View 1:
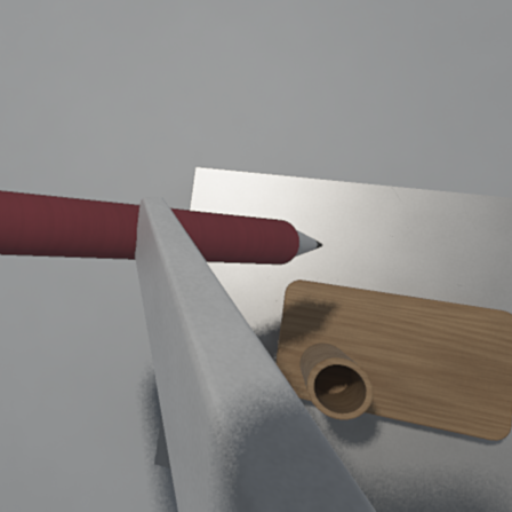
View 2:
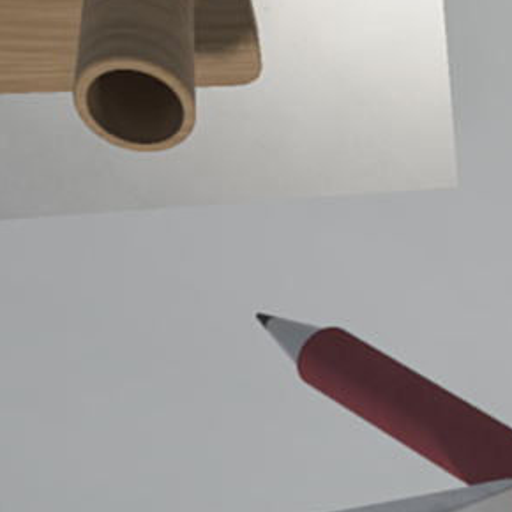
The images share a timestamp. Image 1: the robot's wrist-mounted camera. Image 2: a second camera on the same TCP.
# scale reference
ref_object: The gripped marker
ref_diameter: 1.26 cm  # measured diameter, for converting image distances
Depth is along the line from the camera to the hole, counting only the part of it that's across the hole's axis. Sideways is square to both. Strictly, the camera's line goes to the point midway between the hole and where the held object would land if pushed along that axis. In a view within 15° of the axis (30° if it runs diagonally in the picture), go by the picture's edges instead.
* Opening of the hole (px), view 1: (339, 388)
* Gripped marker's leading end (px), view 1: (320, 245)
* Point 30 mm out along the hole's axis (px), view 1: (350, 405)
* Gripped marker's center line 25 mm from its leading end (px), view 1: (268, 241)
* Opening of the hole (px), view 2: (136, 107)
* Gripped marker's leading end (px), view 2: (258, 315)
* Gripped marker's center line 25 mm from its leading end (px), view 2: (342, 366)
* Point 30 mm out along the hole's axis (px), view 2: (132, 211)
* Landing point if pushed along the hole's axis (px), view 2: (256, 286)
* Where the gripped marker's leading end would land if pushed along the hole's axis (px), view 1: (318, 247)
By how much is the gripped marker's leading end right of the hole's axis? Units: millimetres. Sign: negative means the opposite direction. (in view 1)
-3.0
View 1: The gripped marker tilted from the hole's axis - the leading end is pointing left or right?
Right
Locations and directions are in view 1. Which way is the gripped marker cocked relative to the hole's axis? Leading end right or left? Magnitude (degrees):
35° right
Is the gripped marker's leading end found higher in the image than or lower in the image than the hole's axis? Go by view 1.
Higher
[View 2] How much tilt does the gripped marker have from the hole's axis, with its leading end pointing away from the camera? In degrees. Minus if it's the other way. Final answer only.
15
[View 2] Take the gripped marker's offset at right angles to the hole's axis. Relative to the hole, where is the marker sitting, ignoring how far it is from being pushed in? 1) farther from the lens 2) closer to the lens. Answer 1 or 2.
1
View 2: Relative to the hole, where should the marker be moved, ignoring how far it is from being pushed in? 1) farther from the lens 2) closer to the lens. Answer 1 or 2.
2
